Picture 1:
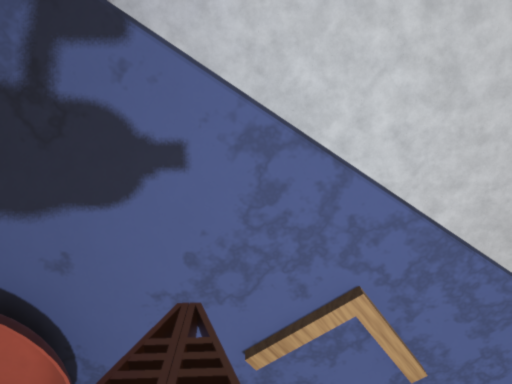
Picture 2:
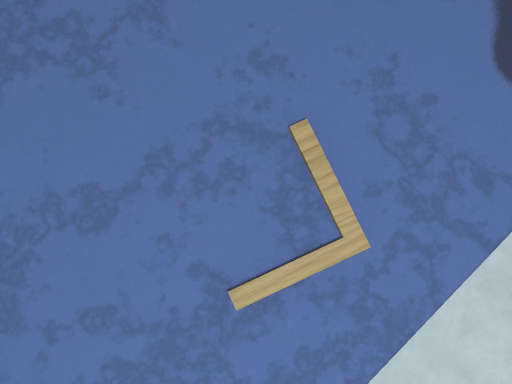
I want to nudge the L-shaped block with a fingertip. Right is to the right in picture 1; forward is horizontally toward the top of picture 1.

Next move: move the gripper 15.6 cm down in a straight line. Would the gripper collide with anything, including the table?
Yes
